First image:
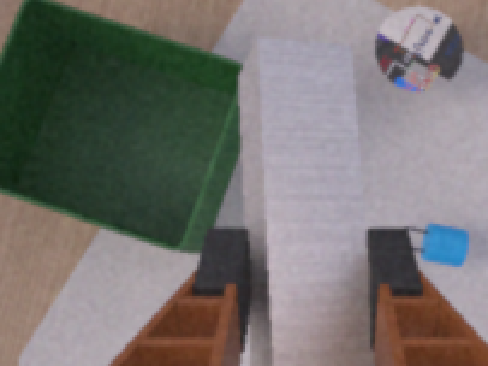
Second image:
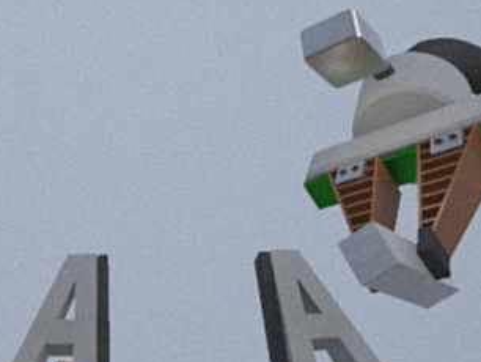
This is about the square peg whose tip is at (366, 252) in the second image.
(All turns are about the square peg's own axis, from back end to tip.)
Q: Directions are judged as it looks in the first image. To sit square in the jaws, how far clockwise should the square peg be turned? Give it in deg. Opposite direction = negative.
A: -18
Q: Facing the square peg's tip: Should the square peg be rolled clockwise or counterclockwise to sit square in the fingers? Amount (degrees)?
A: clockwise, 18°
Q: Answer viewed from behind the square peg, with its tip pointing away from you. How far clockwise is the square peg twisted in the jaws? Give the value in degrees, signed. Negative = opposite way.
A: 18
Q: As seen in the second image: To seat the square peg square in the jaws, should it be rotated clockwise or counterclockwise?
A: clockwise
